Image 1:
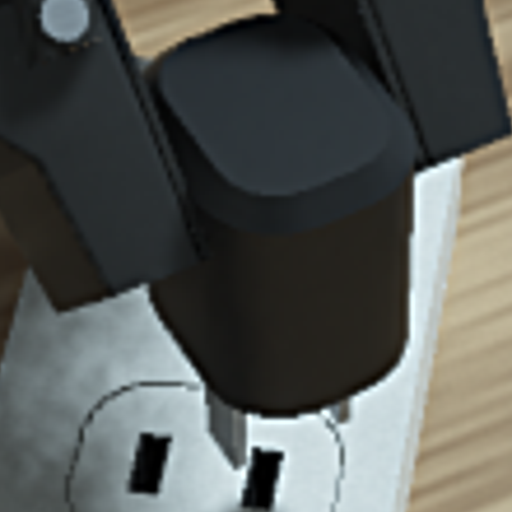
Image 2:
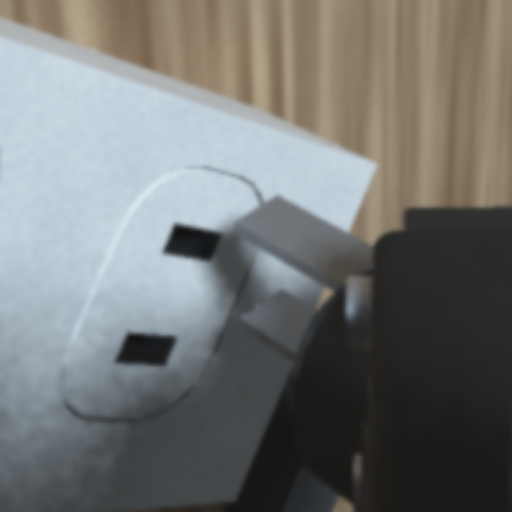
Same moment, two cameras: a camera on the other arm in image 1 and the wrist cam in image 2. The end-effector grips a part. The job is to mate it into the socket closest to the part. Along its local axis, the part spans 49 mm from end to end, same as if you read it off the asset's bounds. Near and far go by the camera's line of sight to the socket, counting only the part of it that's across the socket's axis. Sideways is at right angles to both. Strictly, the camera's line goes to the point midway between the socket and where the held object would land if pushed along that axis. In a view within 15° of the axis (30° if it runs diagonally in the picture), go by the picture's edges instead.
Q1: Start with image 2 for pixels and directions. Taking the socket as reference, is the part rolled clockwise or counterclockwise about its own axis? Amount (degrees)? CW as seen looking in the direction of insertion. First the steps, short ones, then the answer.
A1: Across its tip, its midline runs from (235, 275) to (277, 246)
Matched to the socket, that would run from (238, 257) to (274, 264)
So it's rolled about 38° counterclockwise
Answer: counterclockwise, 38 degrees
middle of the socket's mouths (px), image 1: (205, 471)
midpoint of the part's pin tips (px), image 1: (279, 427)
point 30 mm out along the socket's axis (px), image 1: (200, 292)
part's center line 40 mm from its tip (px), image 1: (274, 168)
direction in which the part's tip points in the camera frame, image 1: [0.02, 0.55, 0.83]
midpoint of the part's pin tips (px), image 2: (256, 260)
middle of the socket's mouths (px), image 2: (170, 296)
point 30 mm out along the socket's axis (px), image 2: (375, 426)
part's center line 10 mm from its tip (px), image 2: (325, 301)
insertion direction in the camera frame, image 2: [-0.76, -0.29, 0.58]
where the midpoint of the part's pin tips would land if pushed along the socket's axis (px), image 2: (198, 227)
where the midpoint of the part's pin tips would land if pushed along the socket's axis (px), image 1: (278, 479)
